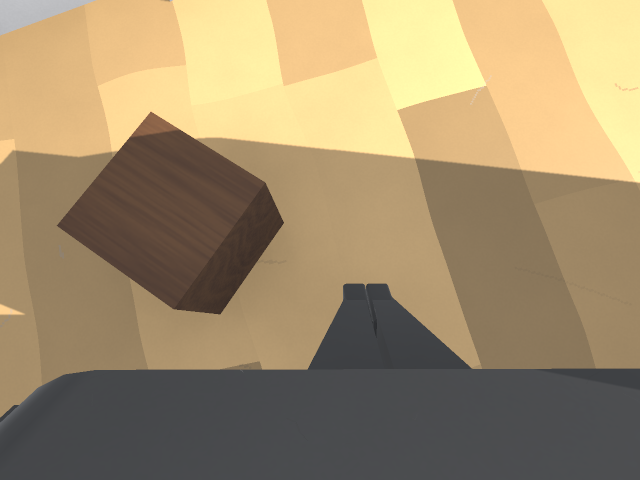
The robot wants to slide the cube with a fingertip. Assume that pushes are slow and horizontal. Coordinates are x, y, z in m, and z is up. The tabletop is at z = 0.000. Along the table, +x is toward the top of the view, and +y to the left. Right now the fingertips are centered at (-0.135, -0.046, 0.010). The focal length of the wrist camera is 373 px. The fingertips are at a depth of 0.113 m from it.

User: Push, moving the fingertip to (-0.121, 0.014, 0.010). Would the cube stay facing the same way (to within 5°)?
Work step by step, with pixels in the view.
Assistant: The push goes from (364, 309) to (172, 263).
In the view, it goes mostly left.
The center of mass is at (189, 224). Projected to the push's height, it's at (199, 231).
The push's line passes below the center of mass.
Pushing left, below the center of mass, turns it clockwise.
Answer: No

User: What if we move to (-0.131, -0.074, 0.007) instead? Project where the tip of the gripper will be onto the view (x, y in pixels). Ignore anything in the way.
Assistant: (452, 296)

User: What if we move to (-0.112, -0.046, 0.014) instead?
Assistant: (363, 232)

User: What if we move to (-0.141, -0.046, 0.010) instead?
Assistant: (365, 326)
